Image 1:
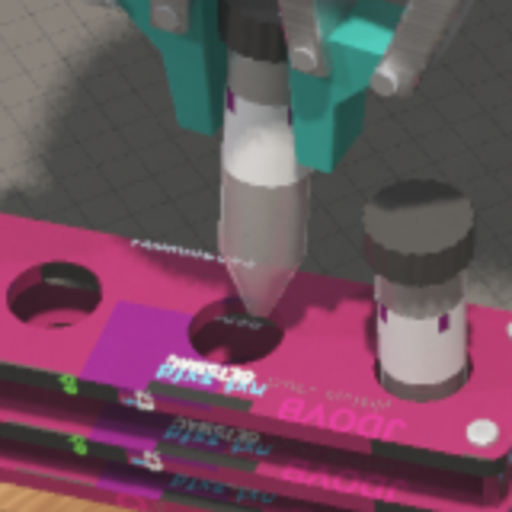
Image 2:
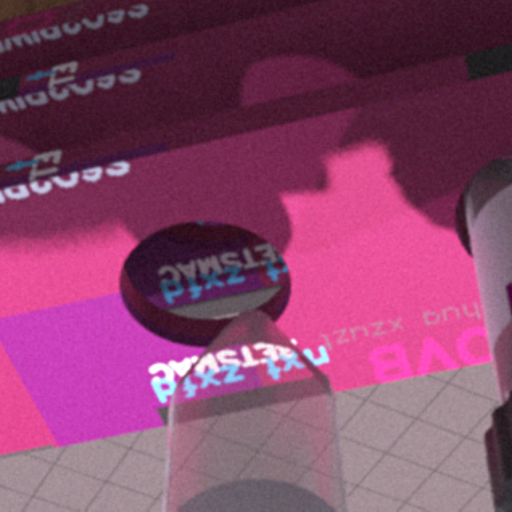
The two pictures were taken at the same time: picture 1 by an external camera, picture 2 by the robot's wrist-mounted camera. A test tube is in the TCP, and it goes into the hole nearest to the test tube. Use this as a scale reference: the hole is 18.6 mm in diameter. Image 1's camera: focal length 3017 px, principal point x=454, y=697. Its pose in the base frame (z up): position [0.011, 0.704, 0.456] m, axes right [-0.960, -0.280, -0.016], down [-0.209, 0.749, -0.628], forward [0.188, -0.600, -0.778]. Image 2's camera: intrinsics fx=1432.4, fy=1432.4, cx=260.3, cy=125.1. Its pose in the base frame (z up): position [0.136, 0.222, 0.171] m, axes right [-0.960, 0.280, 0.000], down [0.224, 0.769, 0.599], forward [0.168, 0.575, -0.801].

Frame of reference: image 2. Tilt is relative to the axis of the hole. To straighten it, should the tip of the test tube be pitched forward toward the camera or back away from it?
The tip should be pitched forward toward the camera.
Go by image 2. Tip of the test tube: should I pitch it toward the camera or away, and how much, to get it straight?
Toward, 10°
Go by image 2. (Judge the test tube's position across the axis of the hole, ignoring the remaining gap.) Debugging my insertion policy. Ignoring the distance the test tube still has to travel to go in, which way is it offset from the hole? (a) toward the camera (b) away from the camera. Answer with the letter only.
a
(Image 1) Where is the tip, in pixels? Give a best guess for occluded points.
x=258, y=311
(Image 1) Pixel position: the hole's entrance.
x=236, y=330
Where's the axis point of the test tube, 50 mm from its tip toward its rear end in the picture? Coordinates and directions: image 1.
x=272, y=78
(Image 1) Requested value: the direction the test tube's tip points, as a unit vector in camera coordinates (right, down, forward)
[-0.09, 0.73, 0.68]
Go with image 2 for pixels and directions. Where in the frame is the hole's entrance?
x=205, y=286
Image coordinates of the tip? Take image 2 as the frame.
x=251, y=325
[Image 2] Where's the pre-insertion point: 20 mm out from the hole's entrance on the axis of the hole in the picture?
x=199, y=430
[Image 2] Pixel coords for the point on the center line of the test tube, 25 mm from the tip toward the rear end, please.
x=254, y=489
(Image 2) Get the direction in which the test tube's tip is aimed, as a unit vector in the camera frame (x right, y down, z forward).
[-0.01, -0.45, 0.89]
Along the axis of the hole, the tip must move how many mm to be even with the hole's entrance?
6.7 mm
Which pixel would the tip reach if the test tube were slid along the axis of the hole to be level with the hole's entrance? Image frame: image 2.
x=252, y=280
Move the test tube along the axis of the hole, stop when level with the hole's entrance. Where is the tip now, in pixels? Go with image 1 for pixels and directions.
x=261, y=337
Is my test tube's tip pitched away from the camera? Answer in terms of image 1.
No.
